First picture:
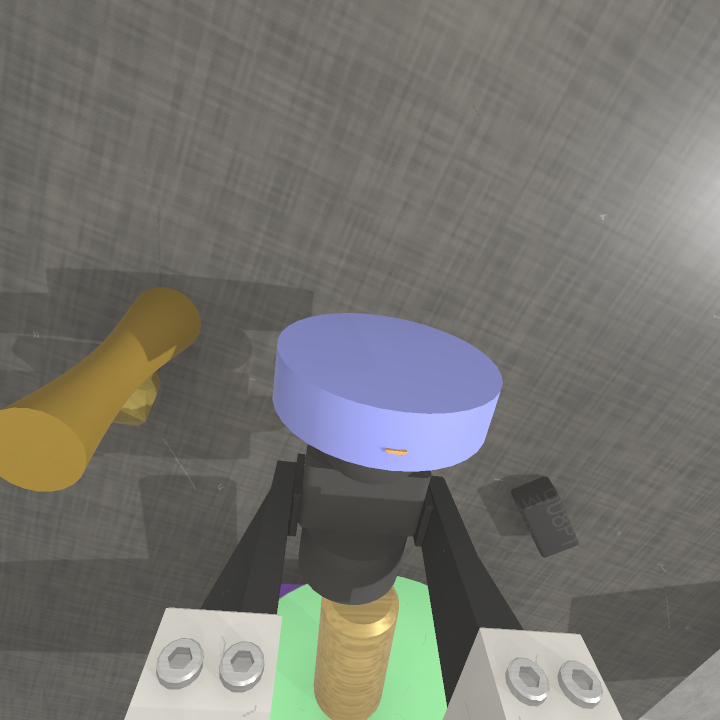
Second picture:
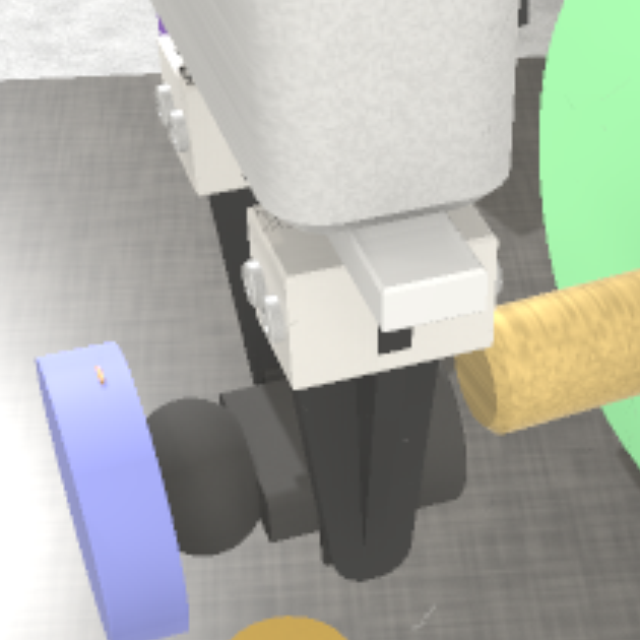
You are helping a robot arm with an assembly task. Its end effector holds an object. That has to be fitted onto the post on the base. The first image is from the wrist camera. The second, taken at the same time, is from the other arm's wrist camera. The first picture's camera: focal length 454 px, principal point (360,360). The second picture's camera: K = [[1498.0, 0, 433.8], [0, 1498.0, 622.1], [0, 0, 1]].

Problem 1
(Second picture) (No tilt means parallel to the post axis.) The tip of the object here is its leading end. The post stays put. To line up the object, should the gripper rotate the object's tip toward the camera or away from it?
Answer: Rotate the tip 2° away from the camera.

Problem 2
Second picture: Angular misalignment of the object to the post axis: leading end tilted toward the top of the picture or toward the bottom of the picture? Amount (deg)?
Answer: 2° down

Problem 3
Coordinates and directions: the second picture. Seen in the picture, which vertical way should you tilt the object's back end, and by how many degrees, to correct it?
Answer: Down, 2°

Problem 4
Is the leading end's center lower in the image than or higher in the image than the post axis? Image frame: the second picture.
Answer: Lower

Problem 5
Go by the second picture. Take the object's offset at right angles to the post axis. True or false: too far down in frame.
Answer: True

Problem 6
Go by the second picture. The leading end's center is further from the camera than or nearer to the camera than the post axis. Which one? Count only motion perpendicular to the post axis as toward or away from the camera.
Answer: Nearer

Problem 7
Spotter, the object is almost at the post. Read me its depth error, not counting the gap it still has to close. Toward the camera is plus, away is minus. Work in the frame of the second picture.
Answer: +0.7 mm
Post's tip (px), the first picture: (361,594)
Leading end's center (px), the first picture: (348,559)
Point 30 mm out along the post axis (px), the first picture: (373,506)
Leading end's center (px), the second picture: (438,421)
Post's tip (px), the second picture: (475,377)
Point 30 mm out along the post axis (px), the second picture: (305,424)
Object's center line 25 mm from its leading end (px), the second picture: (292,455)
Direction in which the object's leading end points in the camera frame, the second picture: [0.94, -0.25, 0.24]
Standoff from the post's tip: 8.5 mm
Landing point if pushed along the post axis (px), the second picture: (484,408)
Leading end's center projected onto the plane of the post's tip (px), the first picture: (345,582)
